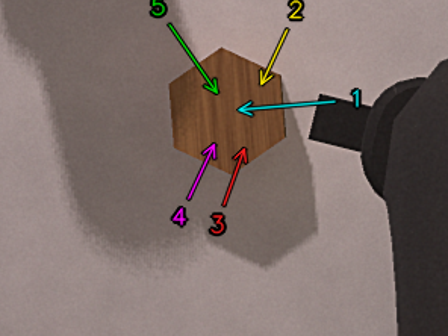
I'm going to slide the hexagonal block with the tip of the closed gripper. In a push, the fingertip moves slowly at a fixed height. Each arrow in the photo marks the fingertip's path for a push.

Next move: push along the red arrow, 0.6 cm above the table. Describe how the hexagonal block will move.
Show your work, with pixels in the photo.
The push goes from (223, 205) to (244, 149).
In the photo, it goes mostly up.
The center of mass is at (228, 110).
The push's line passes right of the center of mass.
Pushing up, right of the center of mass, turns it counterclockwise.
Answer: It slides, and turns counterclockwise by about 15° (seen from above).
